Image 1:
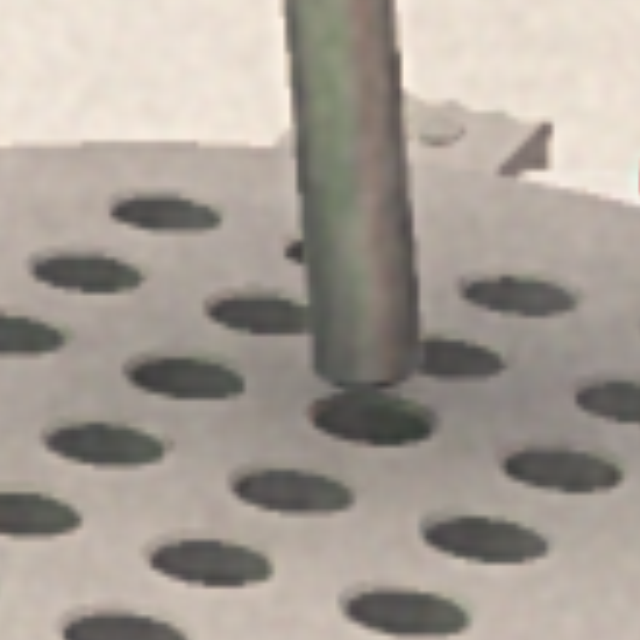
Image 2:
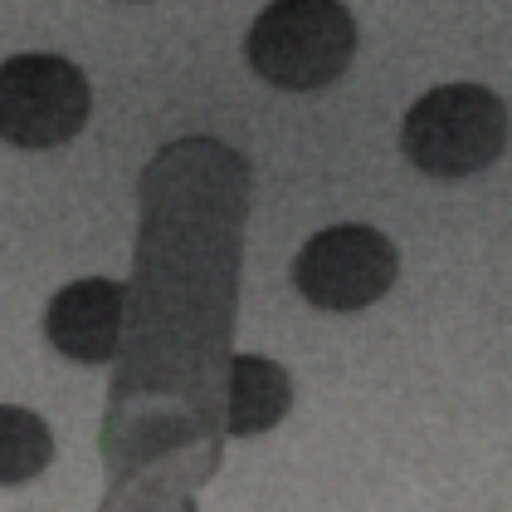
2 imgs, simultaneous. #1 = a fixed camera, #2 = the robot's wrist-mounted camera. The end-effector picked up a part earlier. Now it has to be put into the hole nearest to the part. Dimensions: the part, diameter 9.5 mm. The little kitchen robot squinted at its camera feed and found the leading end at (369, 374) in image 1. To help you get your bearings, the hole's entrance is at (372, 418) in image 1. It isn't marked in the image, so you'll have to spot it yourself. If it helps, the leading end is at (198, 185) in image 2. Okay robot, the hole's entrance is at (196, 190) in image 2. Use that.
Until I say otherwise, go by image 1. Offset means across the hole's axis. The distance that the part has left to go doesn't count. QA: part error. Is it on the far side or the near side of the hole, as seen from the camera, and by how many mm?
Far side, 2 mm
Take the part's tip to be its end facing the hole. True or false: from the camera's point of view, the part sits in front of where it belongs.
False
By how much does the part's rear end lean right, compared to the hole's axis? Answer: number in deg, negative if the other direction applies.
-9
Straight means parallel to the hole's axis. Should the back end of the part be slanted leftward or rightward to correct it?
It should be slanted rightward.
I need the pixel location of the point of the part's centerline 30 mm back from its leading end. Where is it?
(342, 39)
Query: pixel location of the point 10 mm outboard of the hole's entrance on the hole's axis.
(382, 309)
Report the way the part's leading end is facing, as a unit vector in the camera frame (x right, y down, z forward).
[0.12, 0.95, 0.28]
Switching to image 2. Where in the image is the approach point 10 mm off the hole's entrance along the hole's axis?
(205, 249)
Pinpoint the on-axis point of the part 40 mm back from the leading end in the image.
(162, 430)
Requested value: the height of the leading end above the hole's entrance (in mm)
3 mm
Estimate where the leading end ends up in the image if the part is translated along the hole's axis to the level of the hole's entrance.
(195, 168)
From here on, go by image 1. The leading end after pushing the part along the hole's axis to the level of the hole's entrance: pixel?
(366, 407)
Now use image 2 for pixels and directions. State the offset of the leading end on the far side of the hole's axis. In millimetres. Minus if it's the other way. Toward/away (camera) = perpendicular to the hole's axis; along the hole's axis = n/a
-2
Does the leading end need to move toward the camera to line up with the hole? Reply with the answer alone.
No
